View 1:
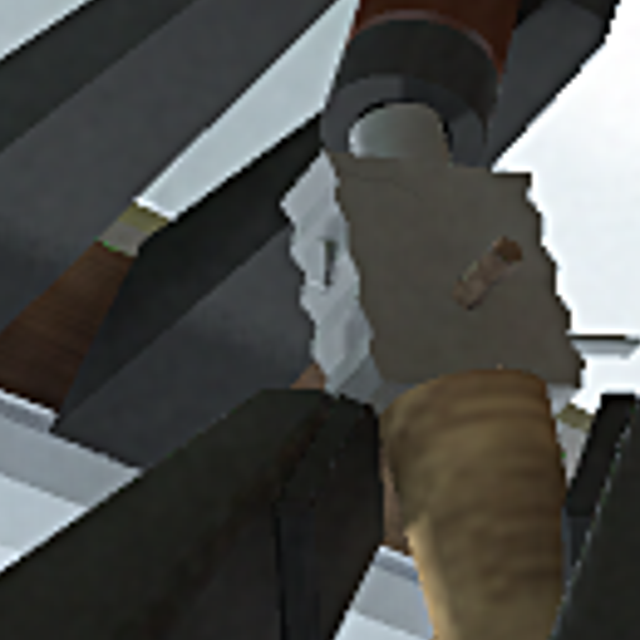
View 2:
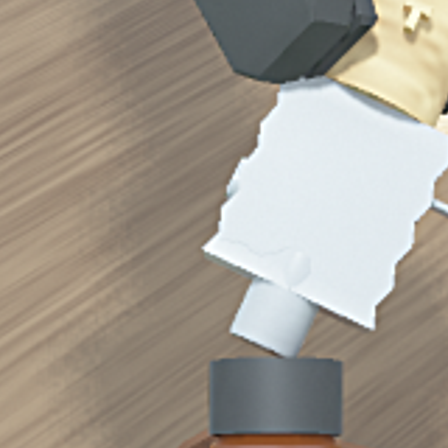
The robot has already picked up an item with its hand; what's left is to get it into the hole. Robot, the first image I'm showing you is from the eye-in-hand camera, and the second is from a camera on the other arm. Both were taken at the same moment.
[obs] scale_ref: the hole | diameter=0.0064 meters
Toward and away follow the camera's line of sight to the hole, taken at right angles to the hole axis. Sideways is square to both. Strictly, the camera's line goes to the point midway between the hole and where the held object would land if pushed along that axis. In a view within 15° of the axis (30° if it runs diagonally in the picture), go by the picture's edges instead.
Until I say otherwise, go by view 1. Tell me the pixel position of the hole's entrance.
(403, 135)
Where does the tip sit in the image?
(395, 127)
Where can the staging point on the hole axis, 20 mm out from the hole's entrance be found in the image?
(339, 363)
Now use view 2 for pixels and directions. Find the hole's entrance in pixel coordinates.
(276, 362)
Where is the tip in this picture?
(261, 347)
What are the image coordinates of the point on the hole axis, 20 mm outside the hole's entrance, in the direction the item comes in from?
(276, 108)
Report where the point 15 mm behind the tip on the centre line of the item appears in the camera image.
(341, 176)
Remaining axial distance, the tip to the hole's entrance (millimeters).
1.3 mm
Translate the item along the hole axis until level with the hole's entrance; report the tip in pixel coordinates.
(261, 363)
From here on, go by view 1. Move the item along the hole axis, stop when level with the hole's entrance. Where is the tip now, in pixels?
(399, 114)
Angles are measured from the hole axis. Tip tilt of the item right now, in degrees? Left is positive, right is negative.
+23.4°
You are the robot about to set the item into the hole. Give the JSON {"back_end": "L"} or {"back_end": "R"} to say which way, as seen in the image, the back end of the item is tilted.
{"back_end": "R"}
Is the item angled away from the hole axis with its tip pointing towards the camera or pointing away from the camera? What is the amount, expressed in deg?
9.3° towards
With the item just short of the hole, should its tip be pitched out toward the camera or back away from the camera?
Back away from the camera
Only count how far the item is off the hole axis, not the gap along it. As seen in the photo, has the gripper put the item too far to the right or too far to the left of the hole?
It has put it too far to the left.
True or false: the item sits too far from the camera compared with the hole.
False
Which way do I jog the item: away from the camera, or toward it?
away
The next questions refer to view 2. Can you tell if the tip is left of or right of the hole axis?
Left
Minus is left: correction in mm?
1.2 mm
